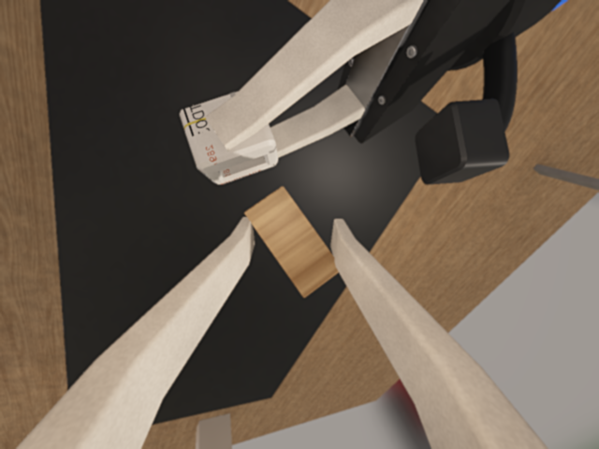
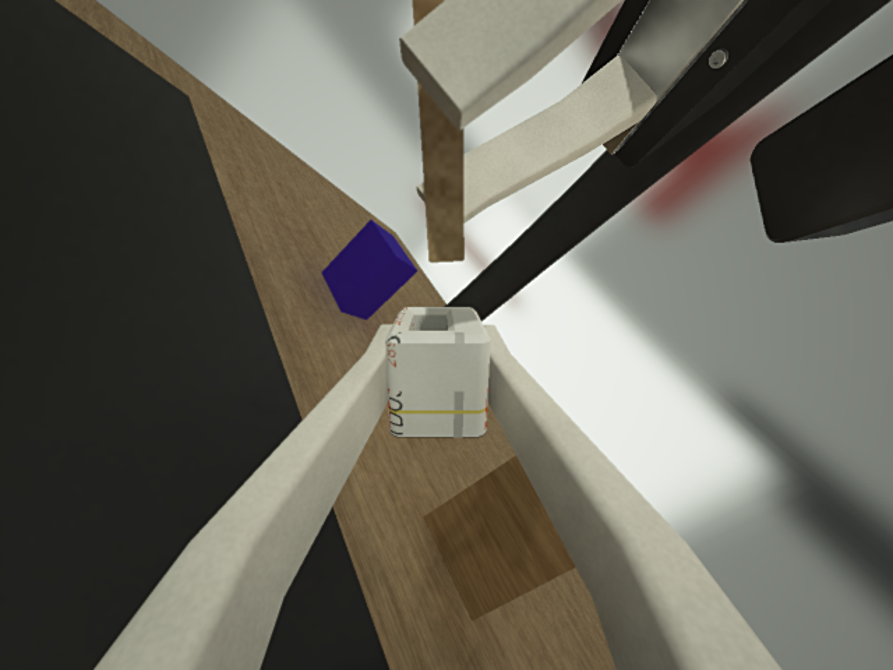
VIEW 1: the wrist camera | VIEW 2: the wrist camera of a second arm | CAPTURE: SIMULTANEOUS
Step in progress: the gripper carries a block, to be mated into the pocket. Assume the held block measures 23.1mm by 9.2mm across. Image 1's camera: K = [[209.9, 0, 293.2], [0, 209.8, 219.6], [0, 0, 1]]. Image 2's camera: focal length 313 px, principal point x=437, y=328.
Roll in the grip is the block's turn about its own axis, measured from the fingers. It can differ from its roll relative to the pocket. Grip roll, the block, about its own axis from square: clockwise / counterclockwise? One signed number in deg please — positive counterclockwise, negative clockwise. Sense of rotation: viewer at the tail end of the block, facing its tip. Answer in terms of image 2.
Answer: -1.9
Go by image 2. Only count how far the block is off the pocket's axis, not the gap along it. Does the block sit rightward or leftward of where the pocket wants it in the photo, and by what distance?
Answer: Rightward, 5.1 mm
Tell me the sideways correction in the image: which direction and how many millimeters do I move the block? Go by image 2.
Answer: Left, 5.1 mm
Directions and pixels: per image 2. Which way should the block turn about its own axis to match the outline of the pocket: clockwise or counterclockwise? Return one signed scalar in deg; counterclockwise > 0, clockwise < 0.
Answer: 0.0
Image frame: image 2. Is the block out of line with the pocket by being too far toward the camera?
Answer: Yes
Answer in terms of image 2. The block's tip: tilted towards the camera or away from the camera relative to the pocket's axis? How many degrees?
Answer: Away, 15.1°
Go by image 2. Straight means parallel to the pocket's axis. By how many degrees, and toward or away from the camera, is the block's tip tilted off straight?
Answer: 15.1 degrees, away from the camera.
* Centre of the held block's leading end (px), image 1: x=264, y=200
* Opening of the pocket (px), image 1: x=243, y=169
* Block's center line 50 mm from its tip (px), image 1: x=321, y=281
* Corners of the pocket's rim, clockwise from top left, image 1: x=216, y=173, x=264, y=156, x=267, y=165, x=224, y=180
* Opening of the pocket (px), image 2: x=428, y=318
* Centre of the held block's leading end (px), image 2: x=445, y=249
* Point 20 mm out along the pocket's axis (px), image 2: x=428, y=255
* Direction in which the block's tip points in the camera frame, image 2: [0.05, 0.85, 0.52]
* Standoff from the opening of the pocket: 21.8 mm
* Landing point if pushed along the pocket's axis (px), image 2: x=444, y=322
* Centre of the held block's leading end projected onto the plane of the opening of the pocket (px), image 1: x=250, y=162
